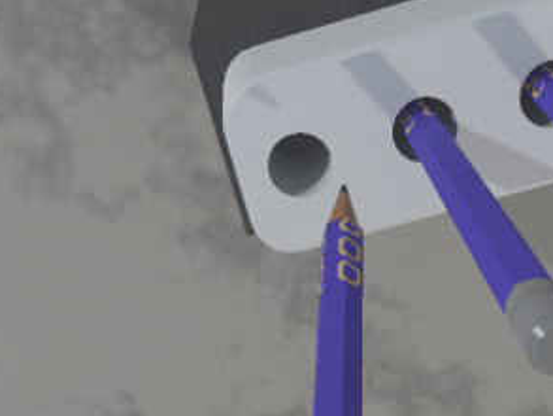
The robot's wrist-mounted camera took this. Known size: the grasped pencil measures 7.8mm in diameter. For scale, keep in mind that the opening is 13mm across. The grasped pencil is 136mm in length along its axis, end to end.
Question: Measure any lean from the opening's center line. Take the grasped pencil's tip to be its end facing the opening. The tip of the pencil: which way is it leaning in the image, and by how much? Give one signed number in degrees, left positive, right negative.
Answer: -9°
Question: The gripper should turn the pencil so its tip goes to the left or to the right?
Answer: So the tip goes to the left.
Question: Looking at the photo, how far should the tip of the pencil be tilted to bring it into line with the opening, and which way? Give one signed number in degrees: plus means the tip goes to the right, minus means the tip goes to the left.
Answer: -9°
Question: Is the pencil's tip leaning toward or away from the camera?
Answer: It's leaning toward the camera.
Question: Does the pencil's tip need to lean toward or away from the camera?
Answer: It needs to lean away from the camera.
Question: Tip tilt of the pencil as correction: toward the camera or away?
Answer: As correction, the tip should be tilted 14° away from the camera.
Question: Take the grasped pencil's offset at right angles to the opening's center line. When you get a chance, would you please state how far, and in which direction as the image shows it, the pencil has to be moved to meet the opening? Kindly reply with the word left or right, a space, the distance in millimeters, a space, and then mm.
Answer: left 7 mm
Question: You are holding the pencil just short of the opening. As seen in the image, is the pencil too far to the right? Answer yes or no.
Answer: Yes
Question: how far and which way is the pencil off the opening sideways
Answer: 7 mm right
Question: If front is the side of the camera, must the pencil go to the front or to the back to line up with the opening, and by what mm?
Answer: To the front, 3 mm.
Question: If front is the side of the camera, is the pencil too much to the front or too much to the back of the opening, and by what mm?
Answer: Too much to the back, 3 mm.
